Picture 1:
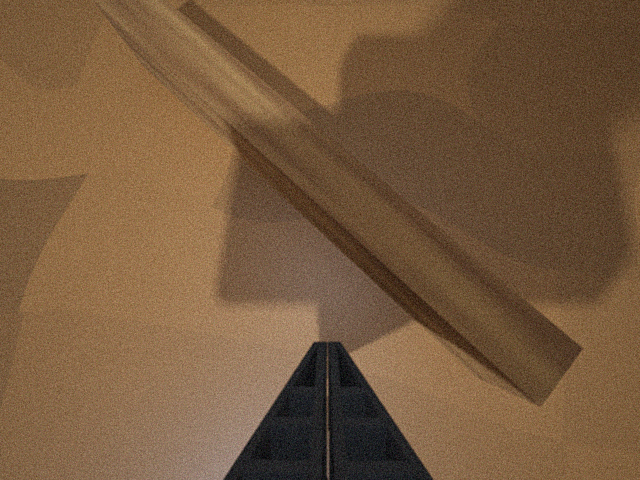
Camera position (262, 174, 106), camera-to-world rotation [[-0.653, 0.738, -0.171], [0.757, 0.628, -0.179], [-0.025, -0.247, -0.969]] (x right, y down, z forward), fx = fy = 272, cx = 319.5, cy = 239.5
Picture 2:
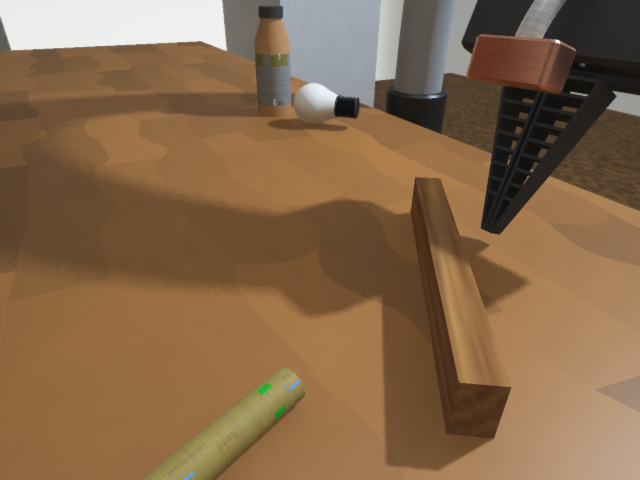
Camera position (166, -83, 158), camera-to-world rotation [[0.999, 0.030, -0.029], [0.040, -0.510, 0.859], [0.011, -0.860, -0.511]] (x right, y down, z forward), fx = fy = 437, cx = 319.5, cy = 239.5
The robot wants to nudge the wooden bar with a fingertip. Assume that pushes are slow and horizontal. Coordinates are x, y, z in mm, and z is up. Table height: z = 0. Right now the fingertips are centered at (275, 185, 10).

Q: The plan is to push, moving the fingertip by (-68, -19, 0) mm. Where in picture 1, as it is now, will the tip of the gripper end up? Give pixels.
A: (406, 179)

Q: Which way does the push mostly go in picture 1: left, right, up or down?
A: up

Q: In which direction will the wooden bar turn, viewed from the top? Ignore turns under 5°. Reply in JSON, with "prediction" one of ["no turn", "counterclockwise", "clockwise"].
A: {"prediction": "counterclockwise"}
